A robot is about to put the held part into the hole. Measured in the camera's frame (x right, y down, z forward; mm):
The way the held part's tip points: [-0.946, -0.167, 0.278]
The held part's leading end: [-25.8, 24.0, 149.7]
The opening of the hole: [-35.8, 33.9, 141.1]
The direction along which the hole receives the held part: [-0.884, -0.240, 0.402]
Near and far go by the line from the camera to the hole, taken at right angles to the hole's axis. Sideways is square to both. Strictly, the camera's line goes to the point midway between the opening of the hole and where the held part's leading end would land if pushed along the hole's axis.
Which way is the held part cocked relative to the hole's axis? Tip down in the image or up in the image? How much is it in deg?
Down, 7 degrees
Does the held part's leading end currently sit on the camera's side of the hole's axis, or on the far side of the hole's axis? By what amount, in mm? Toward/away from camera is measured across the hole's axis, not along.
Far side, 6.9 mm
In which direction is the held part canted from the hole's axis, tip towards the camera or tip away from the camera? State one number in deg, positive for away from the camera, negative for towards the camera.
-6
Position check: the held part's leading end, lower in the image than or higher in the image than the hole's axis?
Higher
